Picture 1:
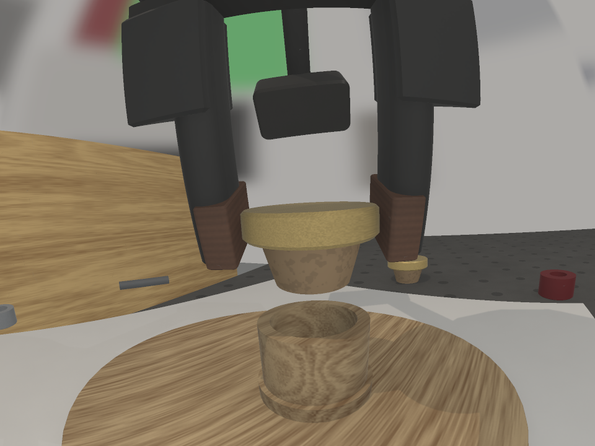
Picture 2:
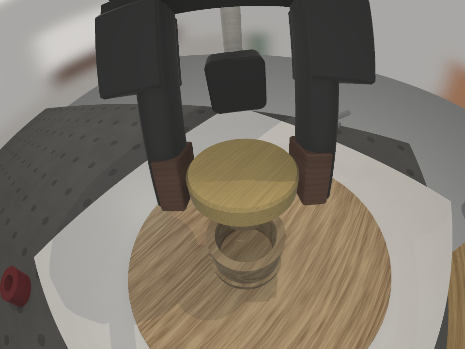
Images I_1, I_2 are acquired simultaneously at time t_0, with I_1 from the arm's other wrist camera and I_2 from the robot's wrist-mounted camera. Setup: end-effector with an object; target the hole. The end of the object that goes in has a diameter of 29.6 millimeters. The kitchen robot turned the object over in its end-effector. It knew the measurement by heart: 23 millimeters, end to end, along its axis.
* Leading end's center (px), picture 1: (312, 279)
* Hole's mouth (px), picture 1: (313, 318)
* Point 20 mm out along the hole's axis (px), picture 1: (311, 262)
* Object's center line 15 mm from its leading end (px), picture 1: (310, 233)
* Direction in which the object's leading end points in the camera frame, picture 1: [0.06, 0.99, 0.13]
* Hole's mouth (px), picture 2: (245, 233)
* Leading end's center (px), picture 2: (244, 208)
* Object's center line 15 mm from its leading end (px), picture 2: (242, 183)
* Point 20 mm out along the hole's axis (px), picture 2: (244, 210)
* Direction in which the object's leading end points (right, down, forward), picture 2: [0.07, 0.77, 0.64]
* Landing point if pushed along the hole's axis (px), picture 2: (244, 225)
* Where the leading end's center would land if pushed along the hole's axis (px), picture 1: (314, 323)
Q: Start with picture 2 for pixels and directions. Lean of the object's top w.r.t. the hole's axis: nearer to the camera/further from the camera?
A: Further
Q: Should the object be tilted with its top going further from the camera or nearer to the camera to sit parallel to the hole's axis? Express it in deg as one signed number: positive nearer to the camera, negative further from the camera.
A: +6
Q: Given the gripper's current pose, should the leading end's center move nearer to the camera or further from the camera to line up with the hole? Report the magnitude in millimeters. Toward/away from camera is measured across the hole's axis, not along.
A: 4.2 mm nearer
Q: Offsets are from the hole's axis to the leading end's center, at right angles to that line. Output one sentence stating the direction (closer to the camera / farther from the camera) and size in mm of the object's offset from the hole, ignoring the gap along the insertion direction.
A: The object is 4.2 mm farther from the camera.
